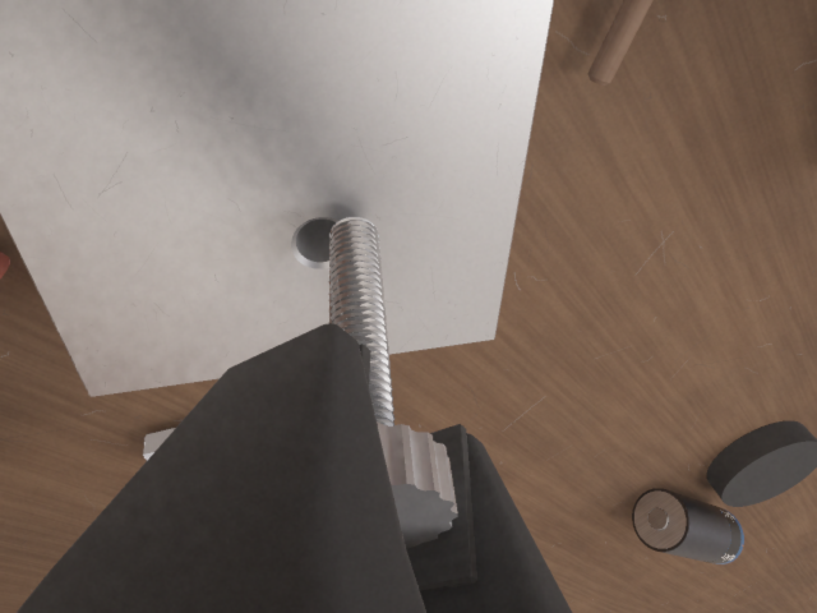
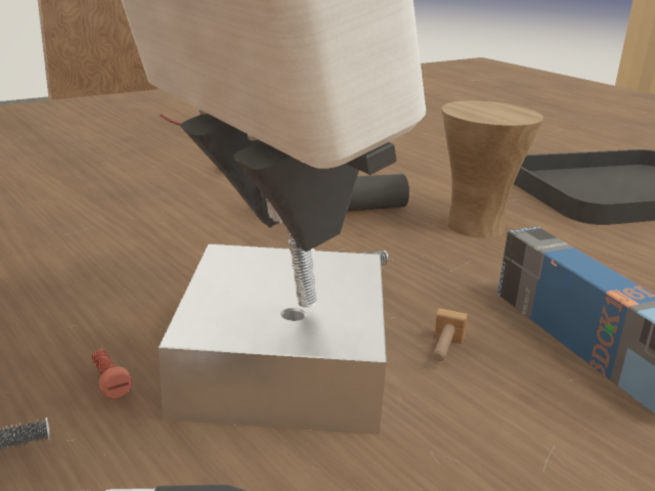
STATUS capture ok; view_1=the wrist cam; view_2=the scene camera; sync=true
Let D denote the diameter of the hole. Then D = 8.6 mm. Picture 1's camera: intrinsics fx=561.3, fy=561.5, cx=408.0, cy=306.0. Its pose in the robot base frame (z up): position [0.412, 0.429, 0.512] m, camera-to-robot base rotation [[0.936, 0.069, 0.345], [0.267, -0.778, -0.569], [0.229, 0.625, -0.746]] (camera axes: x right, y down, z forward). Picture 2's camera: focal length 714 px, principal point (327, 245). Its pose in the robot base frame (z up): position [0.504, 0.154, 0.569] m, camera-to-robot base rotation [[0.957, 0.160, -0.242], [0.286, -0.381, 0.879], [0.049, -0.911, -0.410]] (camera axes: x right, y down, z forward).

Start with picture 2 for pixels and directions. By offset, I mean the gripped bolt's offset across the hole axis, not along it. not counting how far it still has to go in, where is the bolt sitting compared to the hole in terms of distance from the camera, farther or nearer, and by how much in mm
farther, 3.2 mm

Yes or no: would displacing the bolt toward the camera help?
Yes

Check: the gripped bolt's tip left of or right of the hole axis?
Right

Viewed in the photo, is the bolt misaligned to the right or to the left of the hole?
Right

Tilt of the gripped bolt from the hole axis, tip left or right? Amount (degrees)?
Right, 8.1°

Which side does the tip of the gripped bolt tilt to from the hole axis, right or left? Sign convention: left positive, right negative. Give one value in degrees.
-8.1

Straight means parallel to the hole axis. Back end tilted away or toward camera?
toward

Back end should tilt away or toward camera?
away
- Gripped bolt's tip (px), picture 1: (354, 235)
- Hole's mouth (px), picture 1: (322, 243)
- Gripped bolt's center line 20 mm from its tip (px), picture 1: (358, 330)
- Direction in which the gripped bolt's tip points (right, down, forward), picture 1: [-0.09, -0.73, 0.68]
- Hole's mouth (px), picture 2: (293, 314)
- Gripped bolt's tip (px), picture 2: (307, 302)
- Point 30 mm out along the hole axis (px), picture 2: (296, 242)
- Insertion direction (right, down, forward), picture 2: [-0.05, 0.91, 0.41]
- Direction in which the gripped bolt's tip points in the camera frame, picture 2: [0.09, 0.85, 0.52]
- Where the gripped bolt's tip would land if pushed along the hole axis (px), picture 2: (307, 310)
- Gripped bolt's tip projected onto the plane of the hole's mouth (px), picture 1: (350, 223)
